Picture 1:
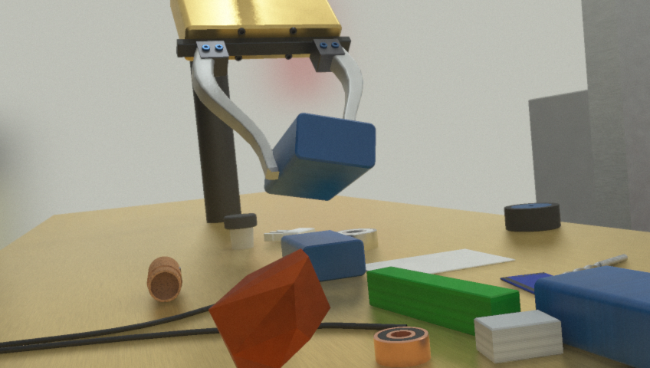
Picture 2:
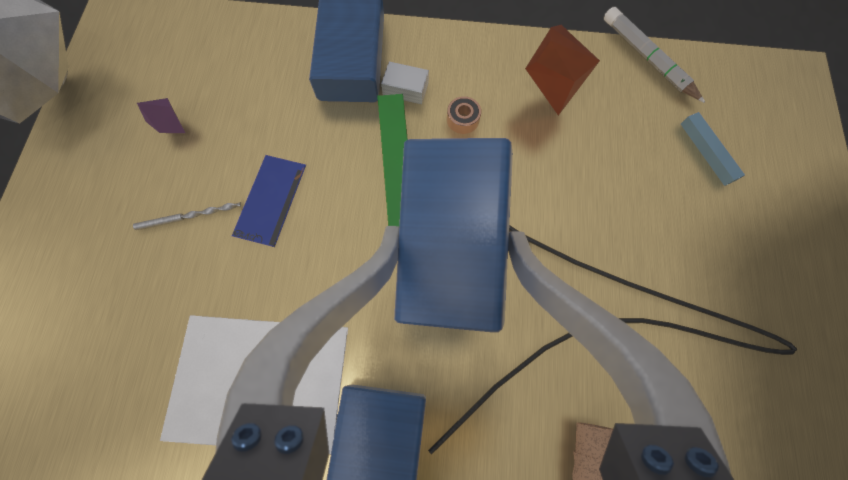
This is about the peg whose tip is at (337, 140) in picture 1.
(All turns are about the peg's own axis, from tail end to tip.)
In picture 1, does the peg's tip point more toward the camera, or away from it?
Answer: Toward
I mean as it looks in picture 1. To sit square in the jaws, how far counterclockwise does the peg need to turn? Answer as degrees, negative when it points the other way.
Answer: 13
